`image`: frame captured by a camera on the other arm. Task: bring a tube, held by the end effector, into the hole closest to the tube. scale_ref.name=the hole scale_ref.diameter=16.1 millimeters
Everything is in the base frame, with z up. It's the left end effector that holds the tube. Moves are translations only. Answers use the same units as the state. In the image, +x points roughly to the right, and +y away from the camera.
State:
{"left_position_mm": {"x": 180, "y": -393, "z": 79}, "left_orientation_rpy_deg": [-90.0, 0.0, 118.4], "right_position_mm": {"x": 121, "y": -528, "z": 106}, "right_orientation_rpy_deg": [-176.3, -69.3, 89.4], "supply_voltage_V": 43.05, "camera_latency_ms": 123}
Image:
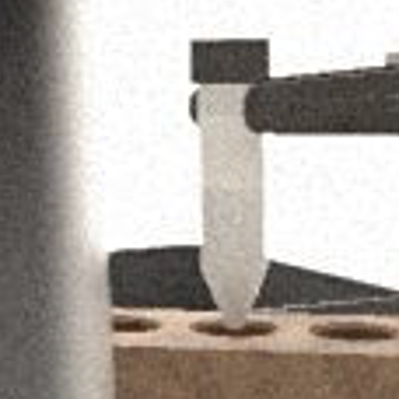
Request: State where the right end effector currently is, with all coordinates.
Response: {"x": 121, "y": -528, "z": 106}

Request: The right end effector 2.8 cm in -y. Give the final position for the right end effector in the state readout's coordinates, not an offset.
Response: {"x": 121, "y": -556, "z": 106}

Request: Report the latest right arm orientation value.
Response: [-176.3, -69.3, 89.4]
